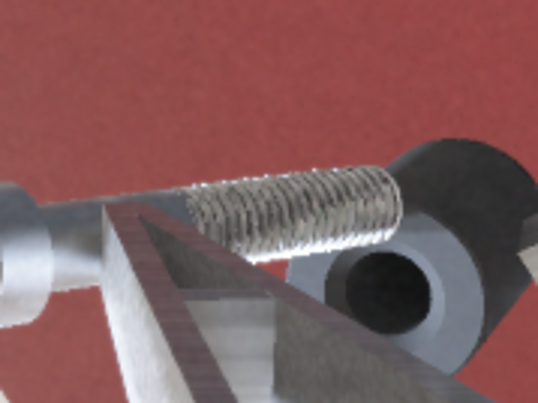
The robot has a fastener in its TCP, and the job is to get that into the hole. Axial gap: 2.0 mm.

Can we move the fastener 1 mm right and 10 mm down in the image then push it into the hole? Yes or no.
No. Swing the fastener's tail end 30.7° right, pivoting on its tip. Then make that move, and push it straight in.
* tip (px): [376, 203]
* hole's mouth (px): [383, 297]
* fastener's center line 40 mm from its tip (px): [37, 249]
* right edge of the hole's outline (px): [427, 304]
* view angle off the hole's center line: 22.0°
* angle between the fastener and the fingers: 60.0°
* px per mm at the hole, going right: 10.0
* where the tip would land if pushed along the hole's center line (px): [381, 198]
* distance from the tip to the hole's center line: 10 mm
